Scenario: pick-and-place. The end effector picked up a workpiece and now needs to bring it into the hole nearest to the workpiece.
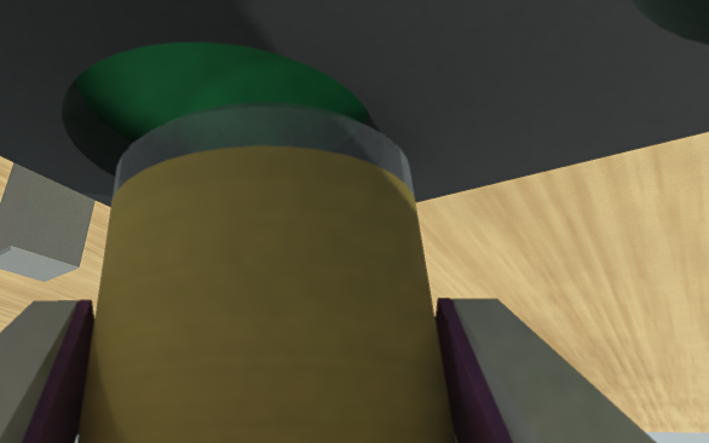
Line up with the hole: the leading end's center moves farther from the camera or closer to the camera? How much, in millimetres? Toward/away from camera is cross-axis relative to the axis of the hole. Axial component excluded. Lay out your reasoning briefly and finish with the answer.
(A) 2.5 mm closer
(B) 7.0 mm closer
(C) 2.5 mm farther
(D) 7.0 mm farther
Leading end at (262, 173), hole at (218, 141)
Gap along the axis ≈ 3.1 mm
Pushed straight in, it lands at (263, 154)
Its miss has a component of 8.6 px farther from the camera
Scale that way ≈ 3.42 px/mm
Offset = 8.6 / 3.42 = 2.5 mm
Final answer: A
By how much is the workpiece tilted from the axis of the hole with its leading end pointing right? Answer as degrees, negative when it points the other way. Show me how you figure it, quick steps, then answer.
Leading end at (262, 173)
30 mm back along its center line: (265, 407)
If it were straight, that would be at (246, 406)
The difference has a component of 18.3 px right
At about 8.68 px/mm, that's 18.3 / 8.68 = 2.1 mm
Its back end leans asin(2.1 / 30) = 4° that way, so its leading end points left
Final answer: -4
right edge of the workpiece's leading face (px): (388, 176)
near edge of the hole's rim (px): (221, 43)
